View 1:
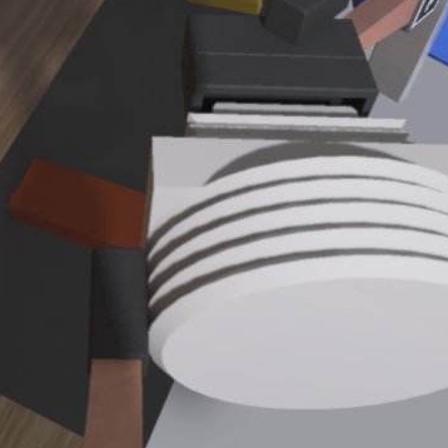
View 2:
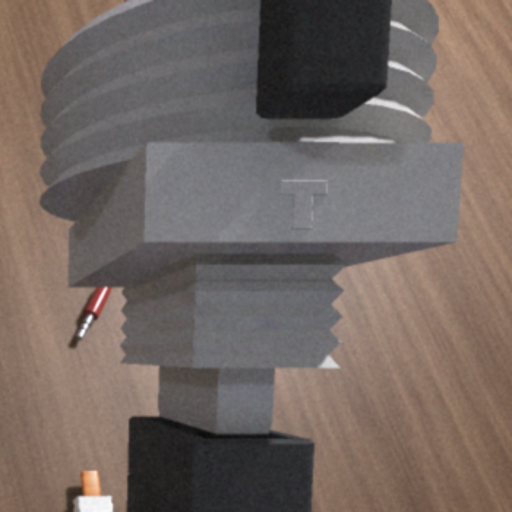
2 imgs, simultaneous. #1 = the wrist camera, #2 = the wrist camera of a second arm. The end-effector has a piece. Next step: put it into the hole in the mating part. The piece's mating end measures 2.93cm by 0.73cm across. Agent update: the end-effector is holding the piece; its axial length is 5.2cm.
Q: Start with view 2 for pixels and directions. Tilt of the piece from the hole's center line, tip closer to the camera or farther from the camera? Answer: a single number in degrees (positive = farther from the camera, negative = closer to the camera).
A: 0

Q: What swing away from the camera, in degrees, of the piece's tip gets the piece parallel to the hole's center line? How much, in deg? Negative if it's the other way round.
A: 0

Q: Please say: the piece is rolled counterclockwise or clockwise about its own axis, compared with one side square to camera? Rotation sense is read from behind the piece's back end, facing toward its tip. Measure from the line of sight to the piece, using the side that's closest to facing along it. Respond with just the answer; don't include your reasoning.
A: Counterclockwise
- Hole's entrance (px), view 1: (279, 115)
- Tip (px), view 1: (280, 116)
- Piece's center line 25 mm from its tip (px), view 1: (301, 214)
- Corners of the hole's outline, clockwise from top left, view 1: (203, 93), (367, 98), (350, 135), (196, 131)
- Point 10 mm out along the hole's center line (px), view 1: (287, 151)
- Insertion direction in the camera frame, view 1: [0.01, -0.75, 0.66]
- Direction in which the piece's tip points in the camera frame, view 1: [0.01, -0.75, 0.66]
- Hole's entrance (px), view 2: (207, 426)
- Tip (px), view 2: (207, 423)
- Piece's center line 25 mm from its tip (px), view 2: (213, 253)
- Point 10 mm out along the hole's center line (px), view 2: (209, 359)
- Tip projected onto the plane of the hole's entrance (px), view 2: (207, 426)
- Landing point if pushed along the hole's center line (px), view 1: (279, 115)
